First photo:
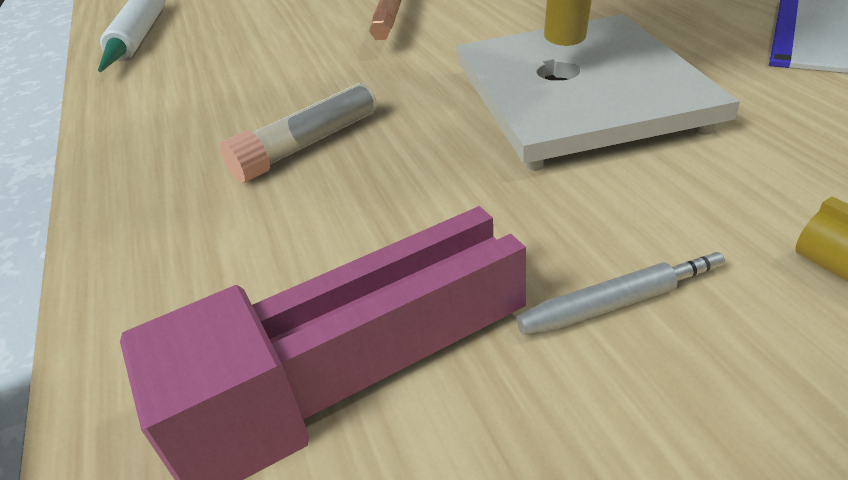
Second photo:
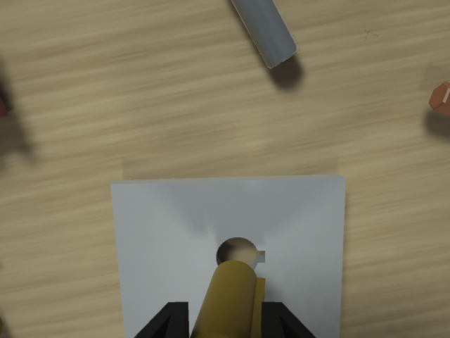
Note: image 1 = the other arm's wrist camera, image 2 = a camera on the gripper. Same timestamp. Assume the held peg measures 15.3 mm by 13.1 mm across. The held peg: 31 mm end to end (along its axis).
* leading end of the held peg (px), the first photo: (564, 34)
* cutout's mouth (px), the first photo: (558, 70)
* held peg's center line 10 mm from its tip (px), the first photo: (568, 4)
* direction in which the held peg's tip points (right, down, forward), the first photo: [0.06, 0.66, 0.75]
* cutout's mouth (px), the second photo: (237, 257)
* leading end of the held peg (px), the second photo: (235, 281)
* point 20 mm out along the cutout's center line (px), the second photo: (240, 291)
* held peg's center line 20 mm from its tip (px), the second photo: (224, 327)
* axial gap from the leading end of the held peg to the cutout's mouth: 12 mm
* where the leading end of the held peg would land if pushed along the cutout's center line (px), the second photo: (233, 261)
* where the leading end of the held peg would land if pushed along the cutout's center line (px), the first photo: (563, 71)
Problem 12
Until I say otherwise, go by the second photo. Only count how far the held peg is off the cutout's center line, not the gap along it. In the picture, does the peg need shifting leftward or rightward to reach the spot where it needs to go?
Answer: It needs shifting rightward.
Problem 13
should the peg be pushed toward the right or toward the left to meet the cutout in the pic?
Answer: toward the right
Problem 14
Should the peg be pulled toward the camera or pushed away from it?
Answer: pulled
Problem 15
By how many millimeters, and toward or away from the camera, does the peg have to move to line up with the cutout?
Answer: 1 mm toward the camera.
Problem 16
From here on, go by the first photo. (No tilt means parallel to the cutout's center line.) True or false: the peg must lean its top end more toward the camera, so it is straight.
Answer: False
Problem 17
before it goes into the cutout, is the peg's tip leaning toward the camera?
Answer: no
